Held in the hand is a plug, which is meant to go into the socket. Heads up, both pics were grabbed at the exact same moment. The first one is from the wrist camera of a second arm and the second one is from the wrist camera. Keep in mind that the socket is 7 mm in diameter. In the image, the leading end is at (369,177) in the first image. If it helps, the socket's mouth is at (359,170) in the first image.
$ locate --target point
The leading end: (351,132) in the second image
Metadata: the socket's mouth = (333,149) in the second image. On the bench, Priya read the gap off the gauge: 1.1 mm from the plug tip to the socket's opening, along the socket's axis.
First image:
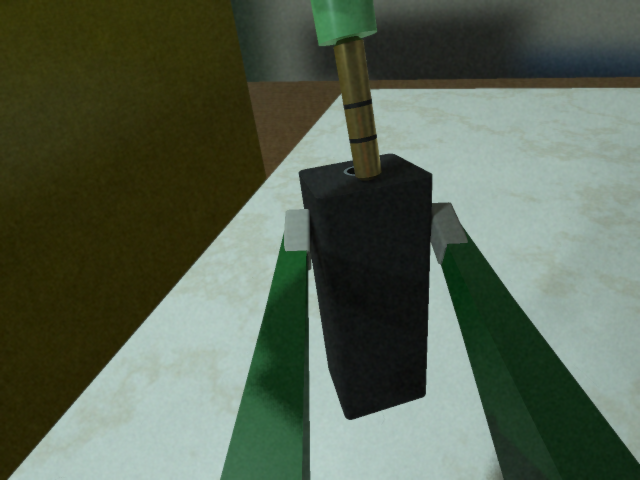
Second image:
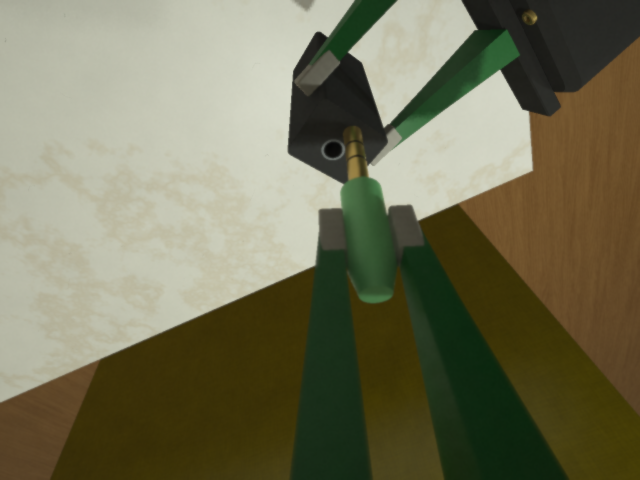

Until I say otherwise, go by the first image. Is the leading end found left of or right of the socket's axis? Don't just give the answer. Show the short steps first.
Leading end at (369,177), socket at (359,170)
Gap along the axis ≈ 1.1 mm
Pushed straight in, it lands at (369,181)
Its miss has a component of 8.8 px right
Scale that way ≈ 3.96 px/mm
Offset = 8.8 / 3.96 = 2.2 mm
=> right

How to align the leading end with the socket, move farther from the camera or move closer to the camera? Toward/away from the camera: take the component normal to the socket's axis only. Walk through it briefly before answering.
The first image: leading end at (369,177), socket at (359,170)
The second image: leading end at (351,132), socket at (333,149)
Let g be the gap along the axis, d the offset away from the first image's camera, and s the offset to the right in the first image
s ≈ 2.2 mm
In the first image it looks -1.9 mm out along the axis: 0.95 g + 0.3 d = -1.9
In the second image it looks 7.2 mm across the axis (right is positive): -0.86 d - 0.5 s = 7.2
Solving: g = 1.0 mm, d = -9.7 mm
=> farther

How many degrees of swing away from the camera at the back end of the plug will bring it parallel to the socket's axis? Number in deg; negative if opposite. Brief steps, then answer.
If it were straight, the plug would be seen about 71° from end-on
It's seen about 75° from end-on
Its back end leans 75 - 71 = 4° farther from the camera, so its leading end points closer to the camera
=> -4

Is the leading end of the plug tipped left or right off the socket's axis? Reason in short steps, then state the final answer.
Leading end at (369,177)
30 mm back along its center line: (347,38)
If it were straight, that would be at (361,35)
The difference has a component of 13.7 px left
At about 4.94 px/mm, that's 13.7 / 4.94 = 2.8 mm
Its back end leans asin(2.8 / 30) = 5° that way, so its leading end points right
=> right
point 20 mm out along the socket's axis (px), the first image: (354,90)
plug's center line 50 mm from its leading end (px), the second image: (368,246)
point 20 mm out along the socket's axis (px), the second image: (336,182)
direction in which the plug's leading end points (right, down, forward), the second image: [-0.03, -0.78, 0.63]
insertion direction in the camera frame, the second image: [-0.03, -0.70, 0.72]
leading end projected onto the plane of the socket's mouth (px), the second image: (351,130)

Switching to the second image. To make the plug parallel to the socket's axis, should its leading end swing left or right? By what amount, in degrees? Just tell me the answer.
left, 1°

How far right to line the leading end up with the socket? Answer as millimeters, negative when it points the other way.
-7.5

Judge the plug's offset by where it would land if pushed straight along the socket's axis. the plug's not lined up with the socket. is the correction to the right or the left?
to the left
